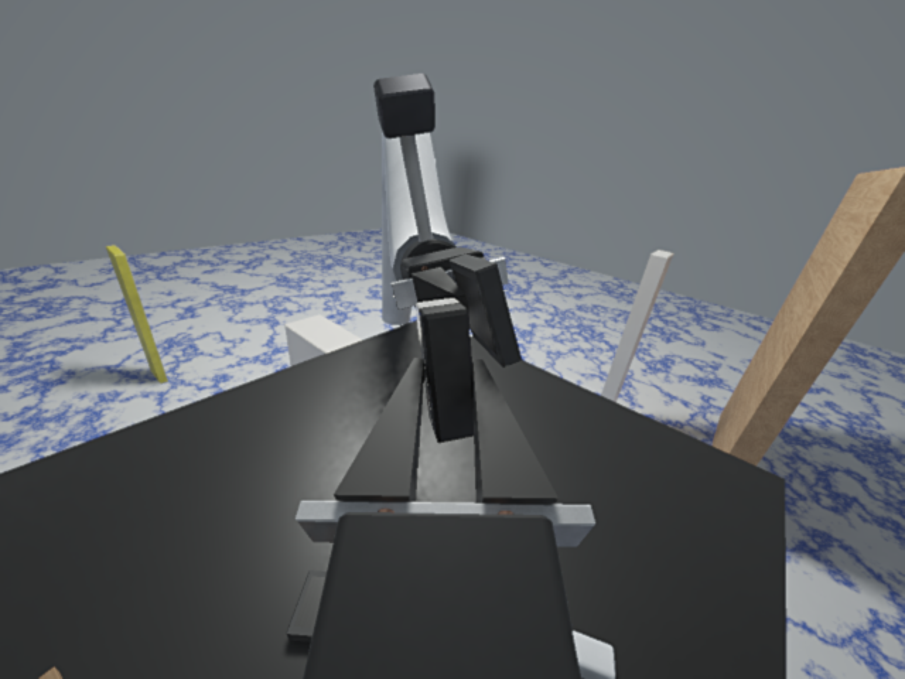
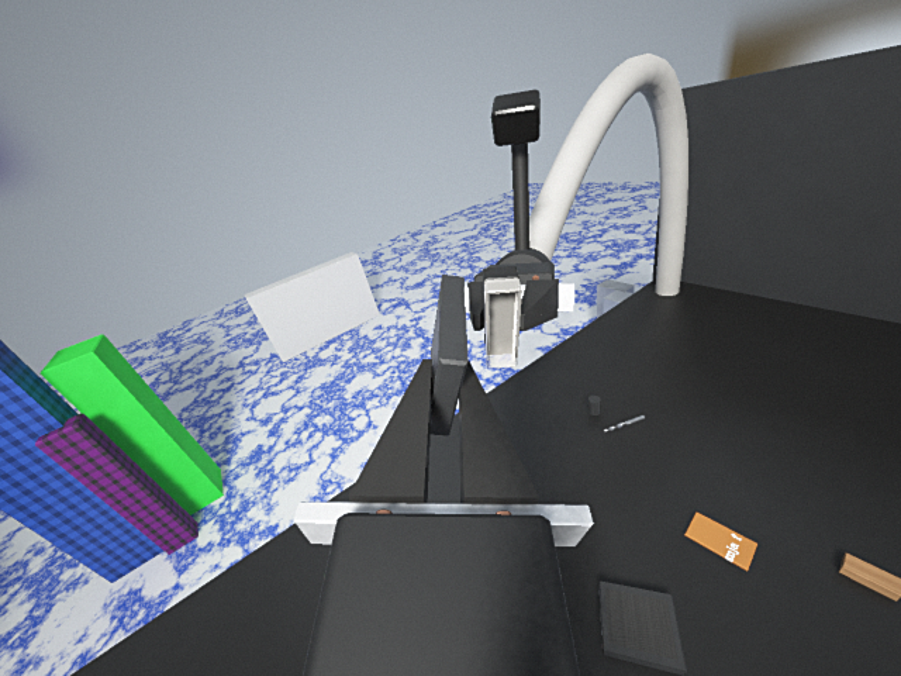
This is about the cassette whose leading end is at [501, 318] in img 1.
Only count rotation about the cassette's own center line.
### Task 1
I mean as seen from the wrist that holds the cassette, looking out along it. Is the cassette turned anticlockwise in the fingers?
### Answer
No

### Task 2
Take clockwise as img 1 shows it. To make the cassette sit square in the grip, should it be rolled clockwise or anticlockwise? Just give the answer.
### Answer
Clockwise

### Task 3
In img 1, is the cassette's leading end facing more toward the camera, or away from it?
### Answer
Toward

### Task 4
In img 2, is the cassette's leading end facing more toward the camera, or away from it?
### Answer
Away

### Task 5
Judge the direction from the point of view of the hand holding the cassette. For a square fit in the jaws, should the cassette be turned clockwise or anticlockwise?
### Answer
Anticlockwise
